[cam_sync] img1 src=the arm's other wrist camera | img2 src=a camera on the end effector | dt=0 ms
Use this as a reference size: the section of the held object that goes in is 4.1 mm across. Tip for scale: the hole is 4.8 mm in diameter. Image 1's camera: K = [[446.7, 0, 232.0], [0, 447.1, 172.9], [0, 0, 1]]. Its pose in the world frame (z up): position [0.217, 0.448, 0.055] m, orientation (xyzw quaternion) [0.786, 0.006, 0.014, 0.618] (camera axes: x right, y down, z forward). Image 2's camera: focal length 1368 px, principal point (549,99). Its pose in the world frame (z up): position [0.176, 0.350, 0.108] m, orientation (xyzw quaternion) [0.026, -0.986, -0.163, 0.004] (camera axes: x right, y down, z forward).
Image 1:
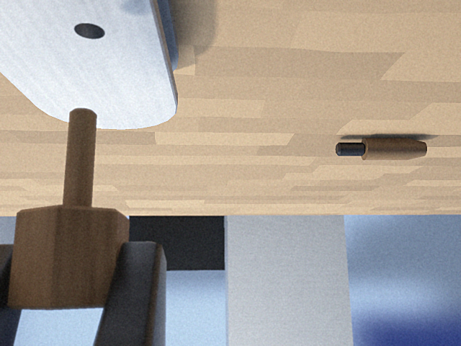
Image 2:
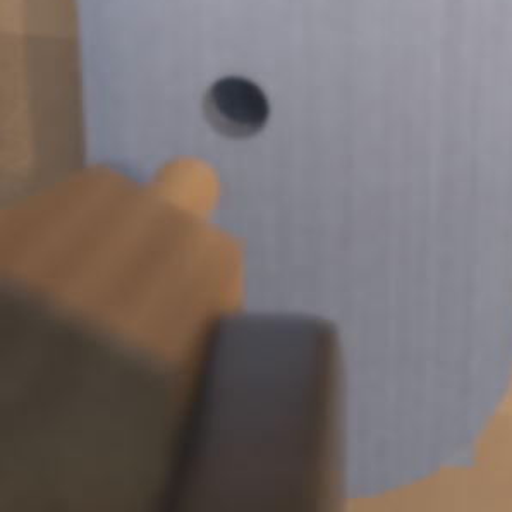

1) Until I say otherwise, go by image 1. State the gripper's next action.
It's lined up and straight, so push it straight in.
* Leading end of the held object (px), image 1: (83,111)
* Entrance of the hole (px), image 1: (89,31)
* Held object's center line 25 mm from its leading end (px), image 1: (72,279)
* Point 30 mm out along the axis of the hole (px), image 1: (77,217)
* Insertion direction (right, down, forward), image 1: [-0.01, -0.97, 0.24]
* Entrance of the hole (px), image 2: (235,108)
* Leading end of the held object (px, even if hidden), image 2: (187,185)
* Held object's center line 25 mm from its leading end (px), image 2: (46,399)
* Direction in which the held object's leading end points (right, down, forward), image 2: [0.00, -0.32, 0.95]
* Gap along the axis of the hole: 13.8 mm
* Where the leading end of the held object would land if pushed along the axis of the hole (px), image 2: (236,111)
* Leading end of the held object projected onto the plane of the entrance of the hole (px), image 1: (89,30)
